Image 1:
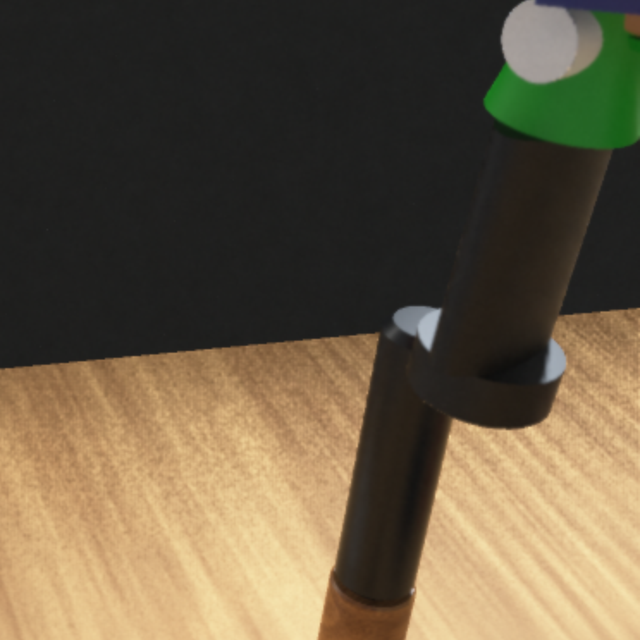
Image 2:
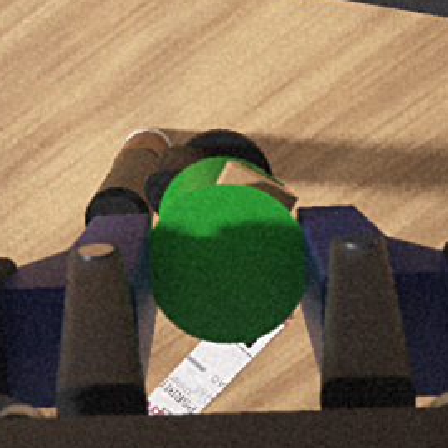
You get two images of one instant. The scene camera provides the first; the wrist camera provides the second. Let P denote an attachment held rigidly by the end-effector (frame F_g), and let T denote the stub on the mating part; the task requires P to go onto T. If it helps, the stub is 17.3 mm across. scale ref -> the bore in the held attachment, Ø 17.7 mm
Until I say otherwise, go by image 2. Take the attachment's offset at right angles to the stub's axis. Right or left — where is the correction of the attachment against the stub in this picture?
Left
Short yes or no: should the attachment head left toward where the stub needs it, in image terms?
Yes
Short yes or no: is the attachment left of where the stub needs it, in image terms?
No
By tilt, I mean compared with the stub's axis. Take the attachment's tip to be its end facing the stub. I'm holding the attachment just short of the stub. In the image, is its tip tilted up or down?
Down
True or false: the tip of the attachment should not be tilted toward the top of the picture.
False
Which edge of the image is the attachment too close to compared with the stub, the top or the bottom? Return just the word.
top
